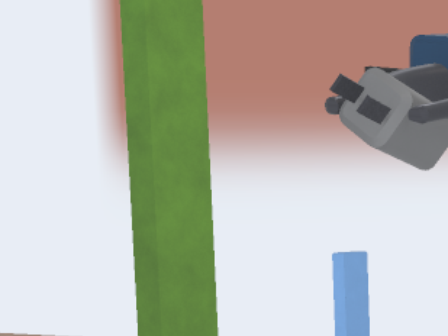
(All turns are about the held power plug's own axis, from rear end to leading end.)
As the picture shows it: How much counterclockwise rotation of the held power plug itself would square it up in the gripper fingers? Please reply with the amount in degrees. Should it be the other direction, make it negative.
28
